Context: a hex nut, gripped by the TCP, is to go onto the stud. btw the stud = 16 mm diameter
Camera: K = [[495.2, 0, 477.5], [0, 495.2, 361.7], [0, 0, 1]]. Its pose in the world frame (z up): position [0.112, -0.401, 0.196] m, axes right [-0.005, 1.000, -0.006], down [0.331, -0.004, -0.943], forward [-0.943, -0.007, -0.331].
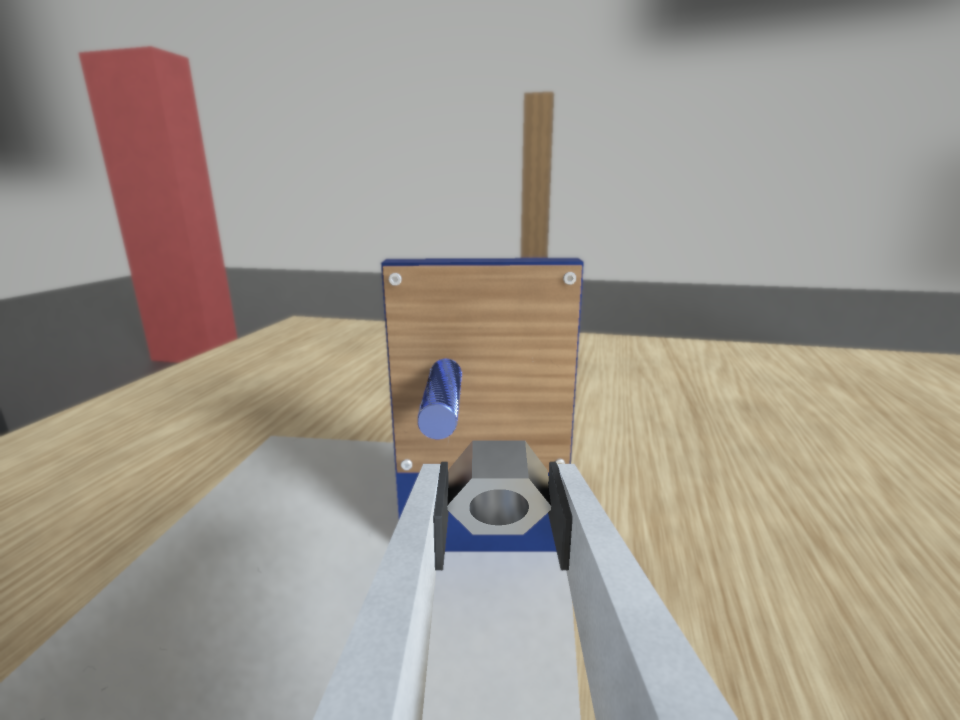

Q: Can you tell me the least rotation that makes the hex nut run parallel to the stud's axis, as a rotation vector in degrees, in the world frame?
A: [0, -19, 0]

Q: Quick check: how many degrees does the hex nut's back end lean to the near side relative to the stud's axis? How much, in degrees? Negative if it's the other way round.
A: -19

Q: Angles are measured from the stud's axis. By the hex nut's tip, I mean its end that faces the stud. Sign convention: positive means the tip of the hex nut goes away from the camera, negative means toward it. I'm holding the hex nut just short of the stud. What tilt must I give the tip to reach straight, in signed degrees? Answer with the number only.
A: 19

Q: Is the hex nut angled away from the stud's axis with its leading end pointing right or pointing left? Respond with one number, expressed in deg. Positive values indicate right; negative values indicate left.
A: -1

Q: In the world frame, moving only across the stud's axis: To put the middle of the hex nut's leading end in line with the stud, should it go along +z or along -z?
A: -z

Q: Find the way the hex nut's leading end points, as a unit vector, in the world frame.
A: [-0.95, 0.00, 0.32]

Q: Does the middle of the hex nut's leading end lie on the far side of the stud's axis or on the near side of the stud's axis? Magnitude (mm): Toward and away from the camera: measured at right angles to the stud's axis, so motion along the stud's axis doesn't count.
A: Near side, 8 mm

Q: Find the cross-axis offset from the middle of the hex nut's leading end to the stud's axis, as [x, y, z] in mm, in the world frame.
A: [0.0, -22.0, -6.1]

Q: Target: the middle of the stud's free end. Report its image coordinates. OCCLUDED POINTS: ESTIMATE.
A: [436, 422]

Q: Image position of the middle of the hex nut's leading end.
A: [497, 469]

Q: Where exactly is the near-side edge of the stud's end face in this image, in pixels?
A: [437, 405]

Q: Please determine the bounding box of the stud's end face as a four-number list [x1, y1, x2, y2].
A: [418, 405, 455, 438]

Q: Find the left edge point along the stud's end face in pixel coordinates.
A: [418, 421]

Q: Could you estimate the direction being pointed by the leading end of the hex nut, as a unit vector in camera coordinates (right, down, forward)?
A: [0.00, -0.62, 0.79]

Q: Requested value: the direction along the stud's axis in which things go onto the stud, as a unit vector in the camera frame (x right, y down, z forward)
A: [0.00, -0.33, 0.94]

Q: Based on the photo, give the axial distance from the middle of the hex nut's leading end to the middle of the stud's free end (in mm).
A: 44 mm

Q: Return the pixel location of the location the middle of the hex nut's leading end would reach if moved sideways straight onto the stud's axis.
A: [424, 487]

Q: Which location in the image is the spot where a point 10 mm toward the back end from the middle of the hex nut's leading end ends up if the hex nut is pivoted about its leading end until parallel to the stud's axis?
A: [498, 488]

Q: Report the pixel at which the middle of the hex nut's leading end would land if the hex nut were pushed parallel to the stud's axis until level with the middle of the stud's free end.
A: [493, 407]
